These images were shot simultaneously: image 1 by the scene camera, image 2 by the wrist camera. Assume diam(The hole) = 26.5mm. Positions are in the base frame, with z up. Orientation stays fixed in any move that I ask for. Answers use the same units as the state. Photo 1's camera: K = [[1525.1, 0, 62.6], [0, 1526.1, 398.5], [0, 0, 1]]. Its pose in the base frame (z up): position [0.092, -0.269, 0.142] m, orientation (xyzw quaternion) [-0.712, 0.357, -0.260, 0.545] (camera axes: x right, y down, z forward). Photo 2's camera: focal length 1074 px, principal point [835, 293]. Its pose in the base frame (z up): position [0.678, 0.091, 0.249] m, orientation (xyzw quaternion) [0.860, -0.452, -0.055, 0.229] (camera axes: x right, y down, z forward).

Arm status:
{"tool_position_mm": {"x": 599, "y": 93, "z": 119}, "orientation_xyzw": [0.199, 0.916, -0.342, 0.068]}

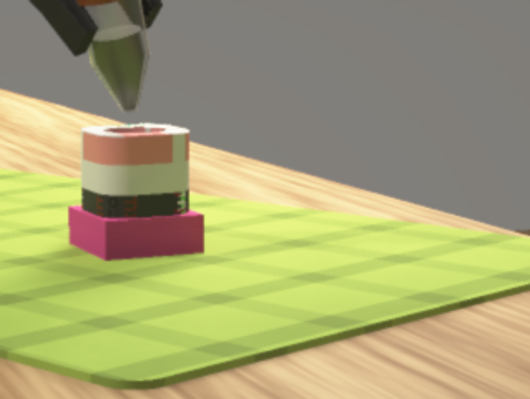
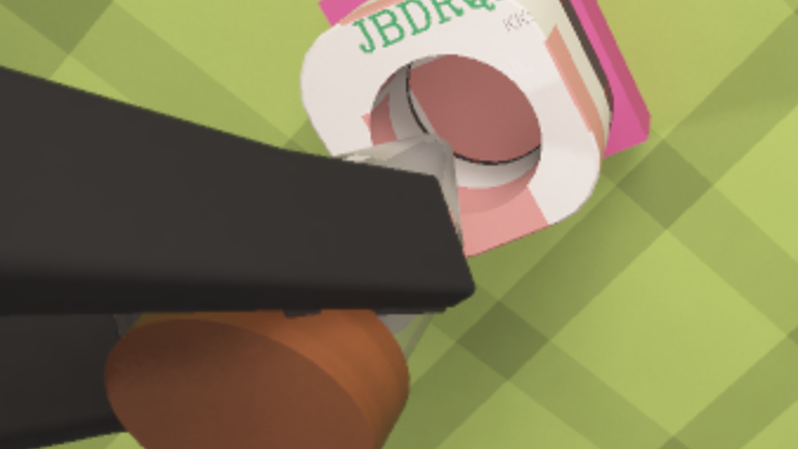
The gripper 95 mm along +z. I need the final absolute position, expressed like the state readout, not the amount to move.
{"x": 599, "y": 93, "z": 214}
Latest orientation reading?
[0.199, 0.916, -0.342, 0.068]
